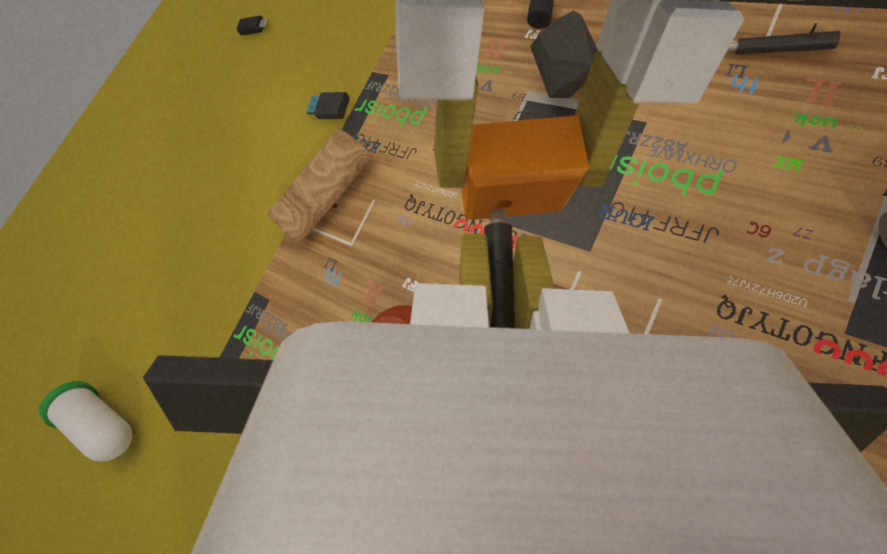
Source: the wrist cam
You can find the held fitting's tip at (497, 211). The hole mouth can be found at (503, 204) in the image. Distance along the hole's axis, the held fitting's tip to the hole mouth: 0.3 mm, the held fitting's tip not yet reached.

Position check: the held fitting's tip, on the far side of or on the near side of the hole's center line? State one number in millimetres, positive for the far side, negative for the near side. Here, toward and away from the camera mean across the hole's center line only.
3
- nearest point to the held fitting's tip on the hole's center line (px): (503, 205)
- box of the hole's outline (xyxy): [494, 200, 512, 208]
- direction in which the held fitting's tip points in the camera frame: [0.01, -0.97, 0.24]
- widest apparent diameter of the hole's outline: 18 px
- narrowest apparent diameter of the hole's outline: 7 px
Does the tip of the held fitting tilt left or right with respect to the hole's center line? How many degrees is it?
right, 7°
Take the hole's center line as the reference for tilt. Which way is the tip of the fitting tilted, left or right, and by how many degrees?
Right, 7 degrees
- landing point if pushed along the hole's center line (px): (497, 210)
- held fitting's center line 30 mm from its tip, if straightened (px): (513, 320)
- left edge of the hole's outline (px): (494, 206)
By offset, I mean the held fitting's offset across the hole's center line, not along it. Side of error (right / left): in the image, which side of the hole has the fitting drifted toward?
Left
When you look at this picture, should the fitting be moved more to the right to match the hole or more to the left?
right
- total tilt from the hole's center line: 7°
